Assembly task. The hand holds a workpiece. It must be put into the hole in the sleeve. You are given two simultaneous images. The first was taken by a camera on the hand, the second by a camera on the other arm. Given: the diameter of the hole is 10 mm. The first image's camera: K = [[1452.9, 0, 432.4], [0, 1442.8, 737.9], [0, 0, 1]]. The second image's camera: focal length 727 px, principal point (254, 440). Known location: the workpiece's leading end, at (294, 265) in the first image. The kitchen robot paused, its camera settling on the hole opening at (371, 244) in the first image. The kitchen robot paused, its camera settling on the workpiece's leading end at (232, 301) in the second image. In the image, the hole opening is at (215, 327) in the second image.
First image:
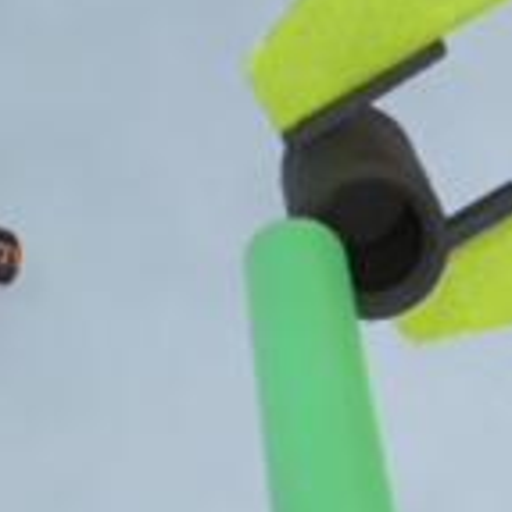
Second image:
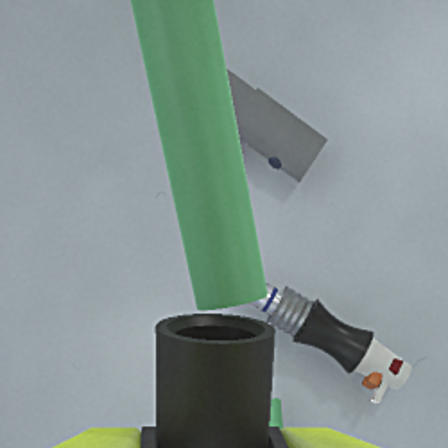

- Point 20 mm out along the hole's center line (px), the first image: (395, 319)
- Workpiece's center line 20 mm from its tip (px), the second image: (199, 138)
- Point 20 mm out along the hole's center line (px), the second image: (220, 150)
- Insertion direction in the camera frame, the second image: [-0.05, 0.92, 0.39]
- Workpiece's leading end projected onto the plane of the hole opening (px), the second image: (232, 314)
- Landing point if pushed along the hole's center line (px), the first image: (293, 259)
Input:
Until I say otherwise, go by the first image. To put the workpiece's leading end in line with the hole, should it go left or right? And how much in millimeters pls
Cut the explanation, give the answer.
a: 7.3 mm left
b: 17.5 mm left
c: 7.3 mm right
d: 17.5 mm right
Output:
c
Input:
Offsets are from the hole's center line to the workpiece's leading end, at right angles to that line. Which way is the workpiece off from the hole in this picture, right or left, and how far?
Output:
Left, 7.3 mm
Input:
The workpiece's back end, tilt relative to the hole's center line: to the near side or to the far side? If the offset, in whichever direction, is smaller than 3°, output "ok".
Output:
Far side
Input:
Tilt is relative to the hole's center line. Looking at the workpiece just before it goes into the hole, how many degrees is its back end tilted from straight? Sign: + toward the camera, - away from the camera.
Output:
-14°
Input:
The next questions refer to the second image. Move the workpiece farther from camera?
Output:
No
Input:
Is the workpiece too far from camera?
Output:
Yes
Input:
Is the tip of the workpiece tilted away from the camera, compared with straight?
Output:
No
